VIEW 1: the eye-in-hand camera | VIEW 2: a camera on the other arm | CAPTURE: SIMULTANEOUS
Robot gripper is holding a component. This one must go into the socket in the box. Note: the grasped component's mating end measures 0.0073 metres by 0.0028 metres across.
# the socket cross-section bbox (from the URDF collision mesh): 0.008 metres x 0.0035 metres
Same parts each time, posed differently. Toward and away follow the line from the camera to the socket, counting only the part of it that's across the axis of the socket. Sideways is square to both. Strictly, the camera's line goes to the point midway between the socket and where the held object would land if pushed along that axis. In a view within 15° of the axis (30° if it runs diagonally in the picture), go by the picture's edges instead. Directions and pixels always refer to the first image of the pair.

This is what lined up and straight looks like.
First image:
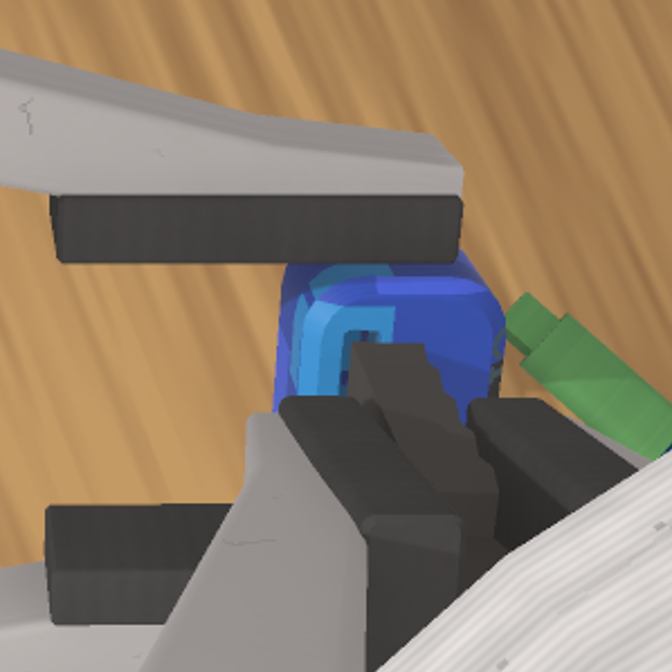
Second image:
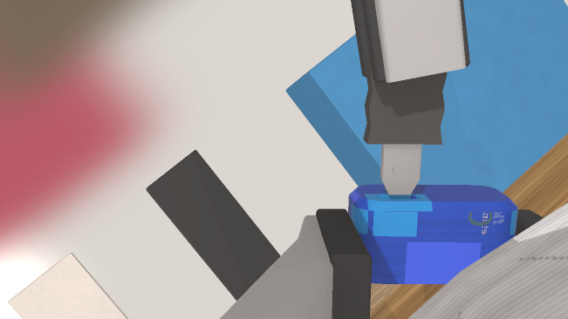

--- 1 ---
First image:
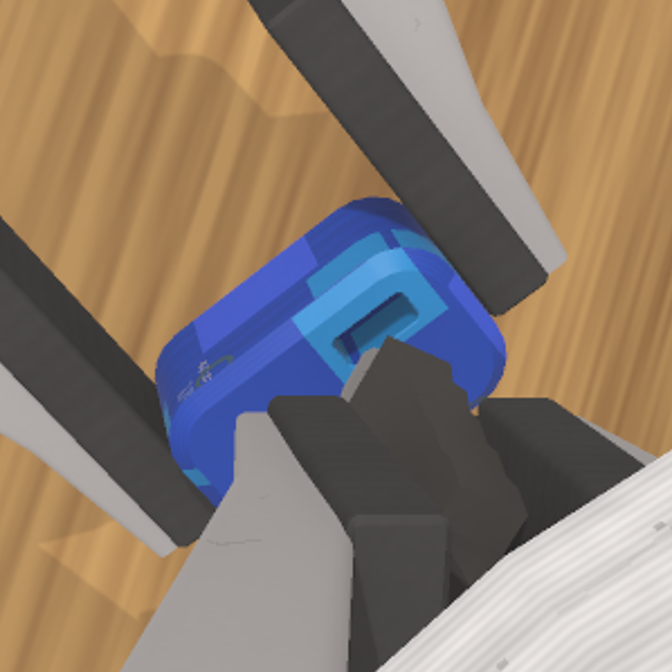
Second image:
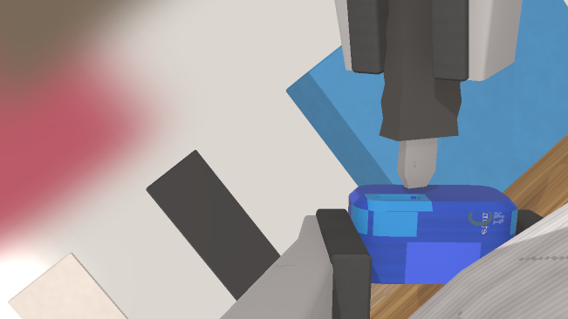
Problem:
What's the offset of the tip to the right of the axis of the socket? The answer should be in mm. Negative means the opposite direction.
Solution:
-3
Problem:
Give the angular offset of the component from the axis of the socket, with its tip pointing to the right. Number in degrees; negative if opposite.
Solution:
0
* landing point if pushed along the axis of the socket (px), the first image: (357,366)
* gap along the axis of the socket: 2 mm

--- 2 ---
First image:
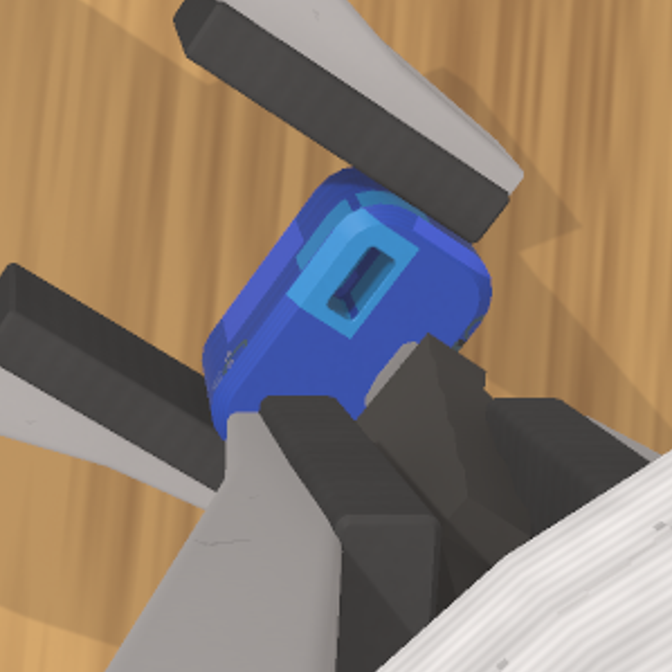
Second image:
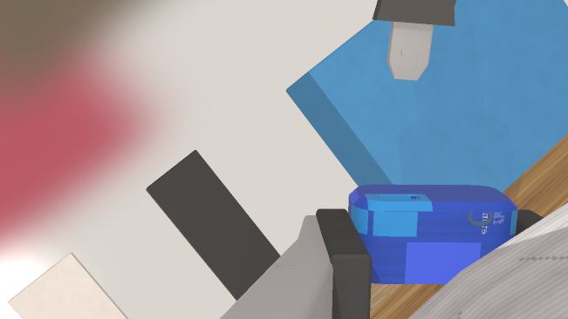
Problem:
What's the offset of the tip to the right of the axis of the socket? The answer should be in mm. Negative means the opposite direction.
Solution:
0
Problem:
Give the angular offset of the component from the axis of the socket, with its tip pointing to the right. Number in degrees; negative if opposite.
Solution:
5
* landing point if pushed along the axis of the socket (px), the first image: (361,284)
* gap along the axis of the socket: 22 mm

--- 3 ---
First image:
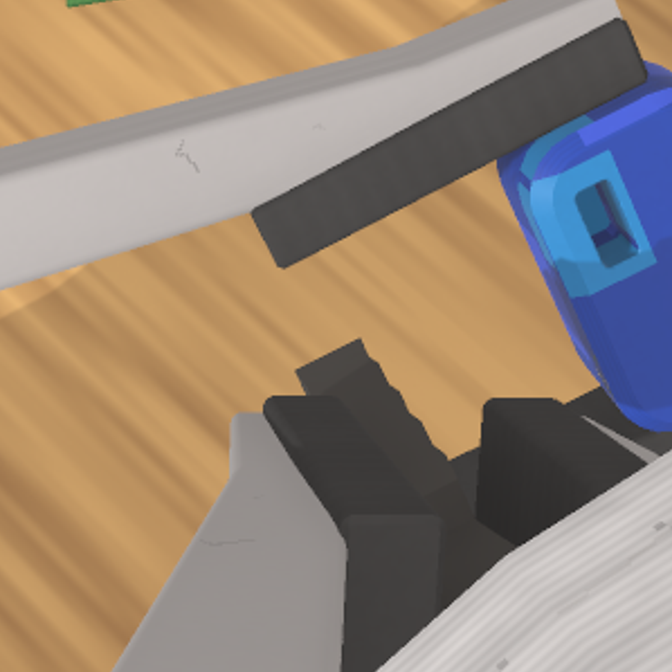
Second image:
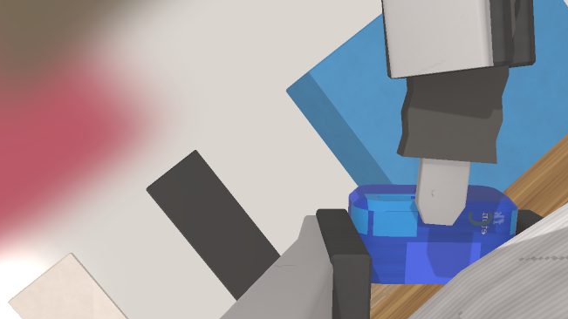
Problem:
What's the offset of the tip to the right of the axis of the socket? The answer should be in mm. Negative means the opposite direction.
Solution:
-25
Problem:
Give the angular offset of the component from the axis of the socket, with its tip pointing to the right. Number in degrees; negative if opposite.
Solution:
-6
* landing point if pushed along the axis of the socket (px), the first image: (328,371)
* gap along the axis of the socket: 2 mm

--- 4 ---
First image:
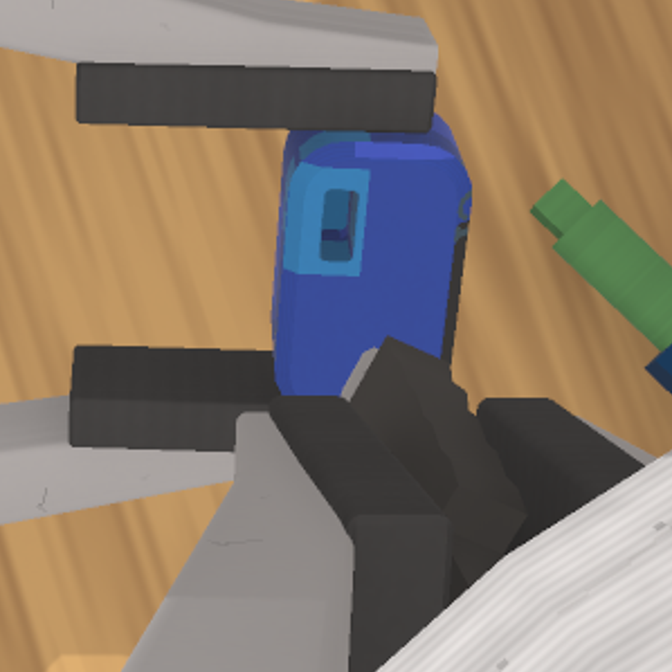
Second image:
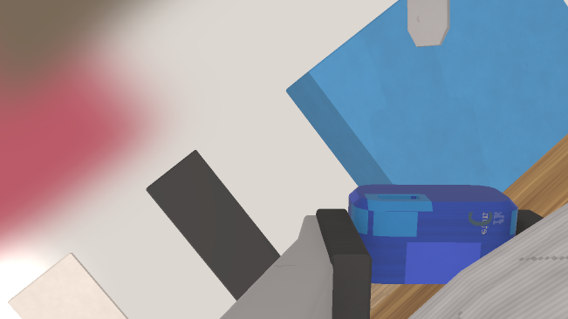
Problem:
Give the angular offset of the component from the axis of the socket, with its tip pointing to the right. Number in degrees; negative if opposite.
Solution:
-6
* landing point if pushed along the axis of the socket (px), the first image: (342,263)
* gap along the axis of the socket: 28 mm

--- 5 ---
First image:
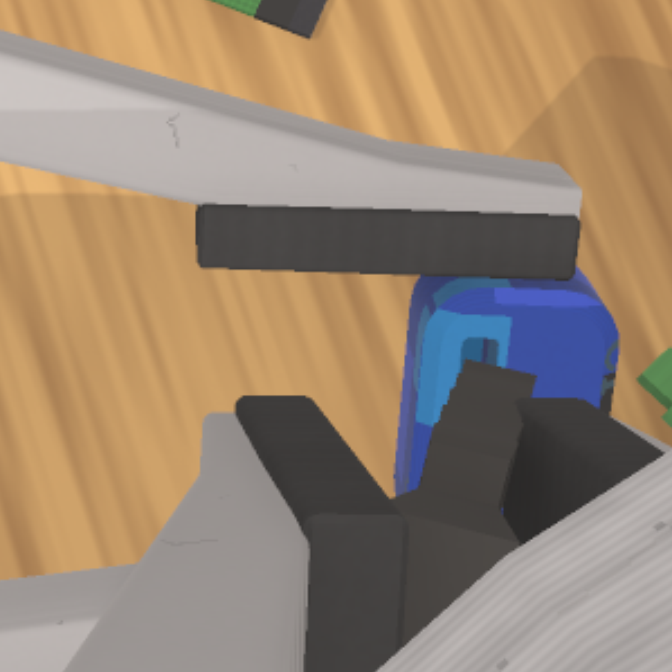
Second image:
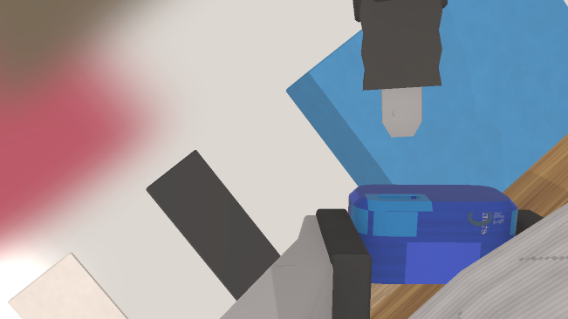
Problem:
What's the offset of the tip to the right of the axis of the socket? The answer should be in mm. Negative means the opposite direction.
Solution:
0
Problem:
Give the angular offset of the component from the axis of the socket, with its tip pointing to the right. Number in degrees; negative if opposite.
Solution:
8
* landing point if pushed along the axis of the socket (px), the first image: (475,376)
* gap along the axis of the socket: 12 mm
